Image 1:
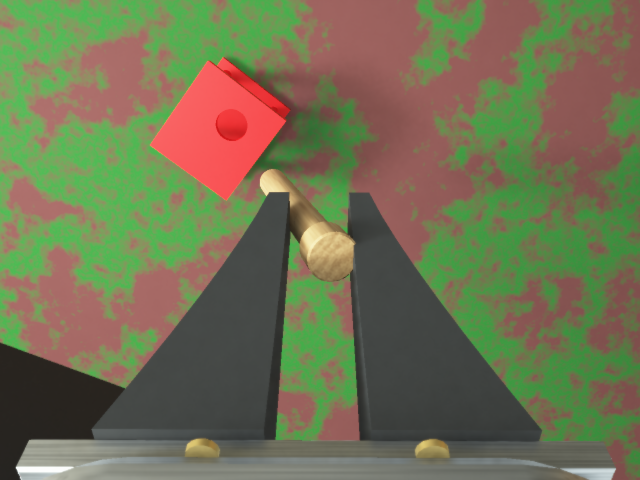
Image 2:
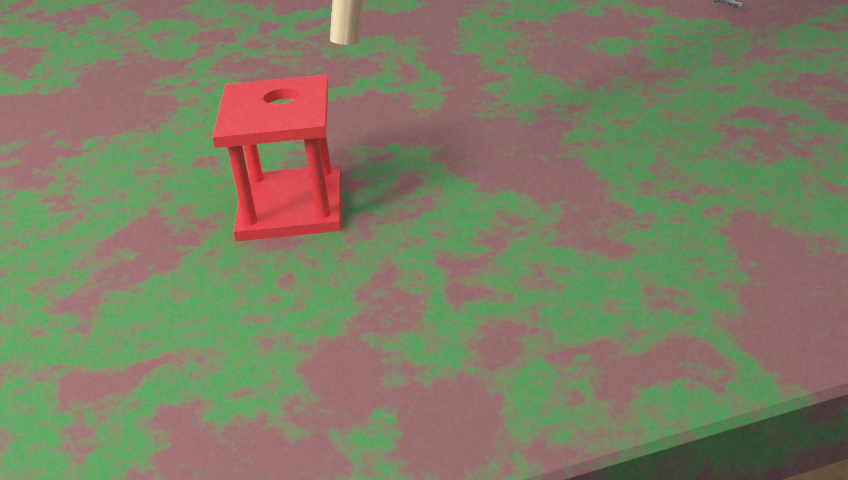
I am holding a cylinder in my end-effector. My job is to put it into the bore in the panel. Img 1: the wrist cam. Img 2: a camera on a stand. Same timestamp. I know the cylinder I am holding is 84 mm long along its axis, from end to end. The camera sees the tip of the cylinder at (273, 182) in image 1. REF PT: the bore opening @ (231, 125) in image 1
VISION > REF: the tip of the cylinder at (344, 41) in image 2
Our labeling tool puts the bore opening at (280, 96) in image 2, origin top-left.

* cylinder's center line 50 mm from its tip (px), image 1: (302, 219)
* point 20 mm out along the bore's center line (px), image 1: (223, 132)
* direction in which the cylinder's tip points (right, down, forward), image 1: [-0.25, -0.31, 0.92]
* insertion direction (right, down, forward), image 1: [-0.01, -0.32, 0.95]
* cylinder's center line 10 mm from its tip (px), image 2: (346, 11)
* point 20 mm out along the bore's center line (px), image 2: (271, 42)
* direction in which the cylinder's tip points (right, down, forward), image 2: [-0.10, 0.91, 0.41]
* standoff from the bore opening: 19.3 mm
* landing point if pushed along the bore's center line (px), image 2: (351, 93)
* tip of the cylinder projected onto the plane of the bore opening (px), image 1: (276, 171)
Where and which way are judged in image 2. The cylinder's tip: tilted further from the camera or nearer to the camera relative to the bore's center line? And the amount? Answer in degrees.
nearer, 8 degrees
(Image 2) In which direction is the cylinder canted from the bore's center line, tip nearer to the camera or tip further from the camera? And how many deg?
nearer, 8 degrees
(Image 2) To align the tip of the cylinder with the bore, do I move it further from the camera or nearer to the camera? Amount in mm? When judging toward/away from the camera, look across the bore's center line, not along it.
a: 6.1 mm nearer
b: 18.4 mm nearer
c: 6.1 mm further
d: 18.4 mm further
c
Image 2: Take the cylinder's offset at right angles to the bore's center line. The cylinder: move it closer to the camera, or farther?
Farther
